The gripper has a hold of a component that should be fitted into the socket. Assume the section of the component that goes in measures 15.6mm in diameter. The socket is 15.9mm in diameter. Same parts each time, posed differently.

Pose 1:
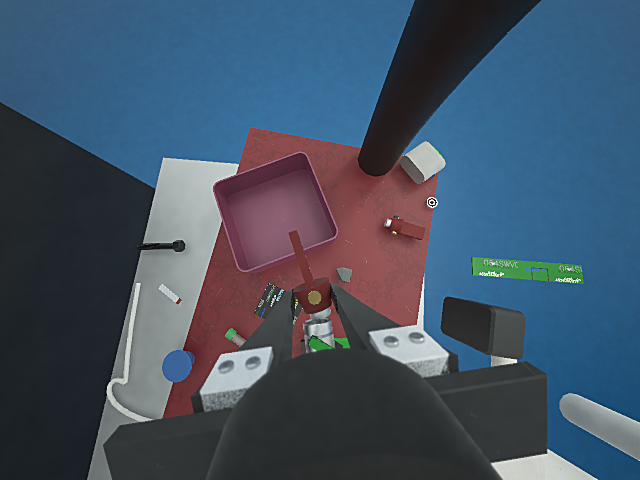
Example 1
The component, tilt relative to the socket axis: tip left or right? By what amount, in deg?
right, 11 degrees
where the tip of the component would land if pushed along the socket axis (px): x=321, y=318

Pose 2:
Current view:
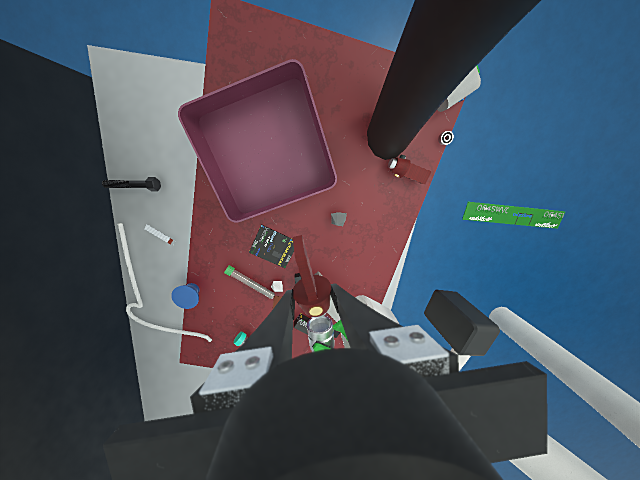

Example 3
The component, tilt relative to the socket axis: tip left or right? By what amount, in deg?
right, 6 degrees
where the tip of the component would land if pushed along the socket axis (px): x=319, y=321

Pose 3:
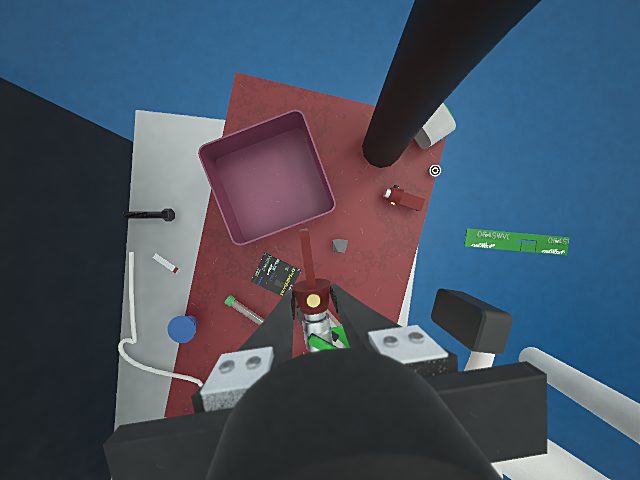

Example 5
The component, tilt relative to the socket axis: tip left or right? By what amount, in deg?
0 degrees
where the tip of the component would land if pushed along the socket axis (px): x=315, y=317

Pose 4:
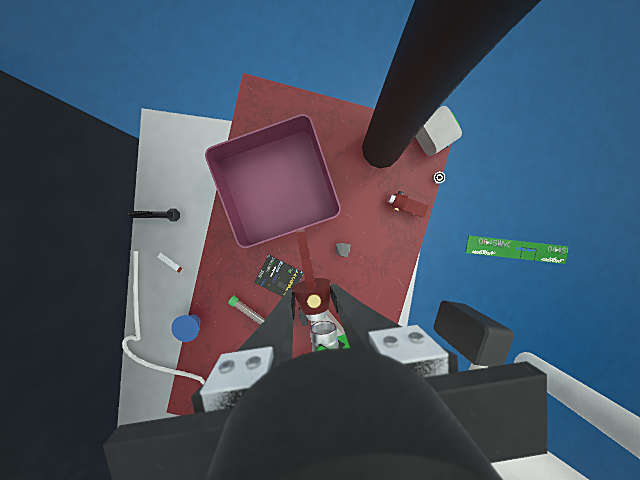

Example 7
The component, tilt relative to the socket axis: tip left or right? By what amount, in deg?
right, 5 degrees
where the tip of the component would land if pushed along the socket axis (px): x=318, y=330

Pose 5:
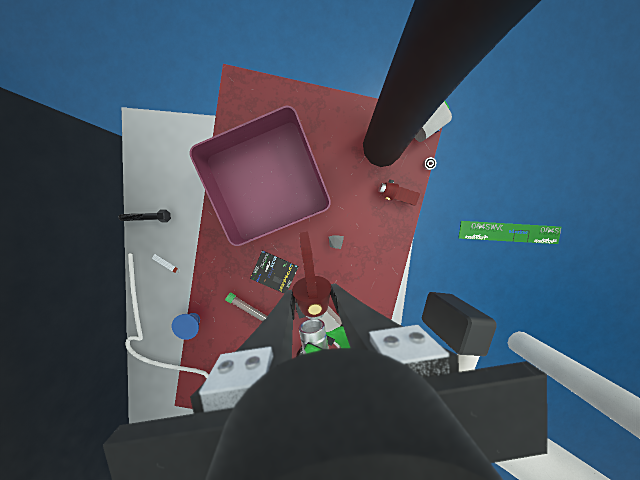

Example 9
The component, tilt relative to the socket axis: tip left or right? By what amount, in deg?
left, 1 degree
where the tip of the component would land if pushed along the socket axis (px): x=317, y=325

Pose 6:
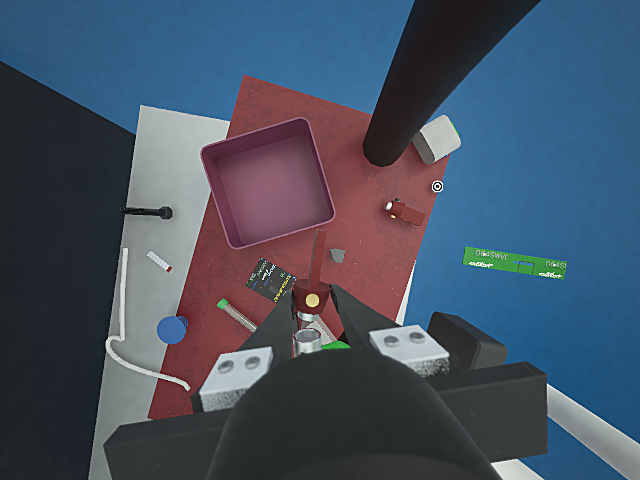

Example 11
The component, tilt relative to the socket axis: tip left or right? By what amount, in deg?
left, 12 degrees
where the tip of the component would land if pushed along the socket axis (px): x=308, y=331

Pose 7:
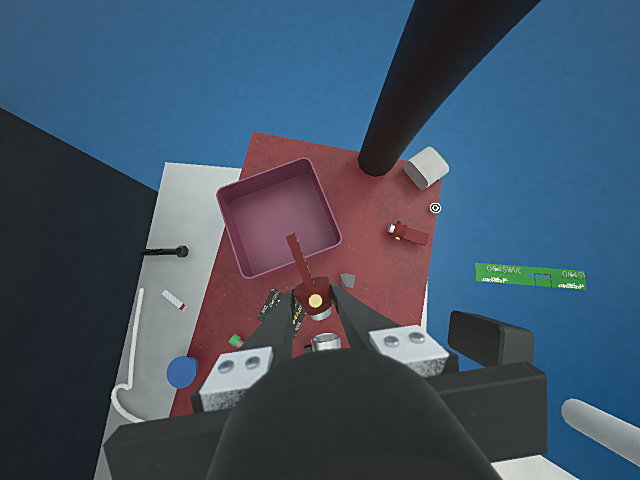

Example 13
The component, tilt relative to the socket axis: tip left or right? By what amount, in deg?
right, 13 degrees
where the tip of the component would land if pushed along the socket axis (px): x=324, y=335

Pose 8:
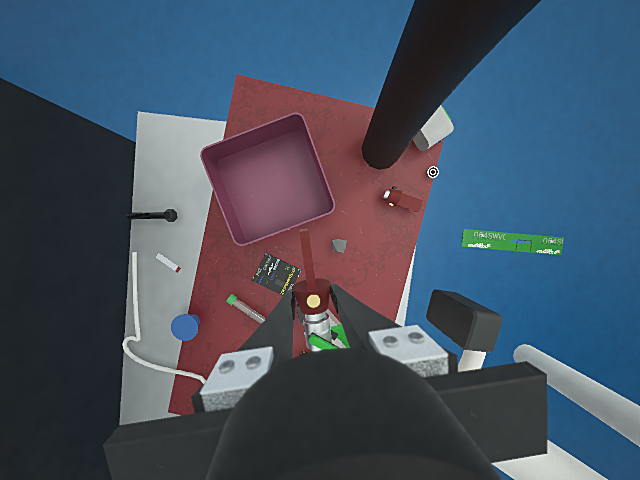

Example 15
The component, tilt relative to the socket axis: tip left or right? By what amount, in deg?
0 degrees
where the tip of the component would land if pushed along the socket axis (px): x=316, y=321
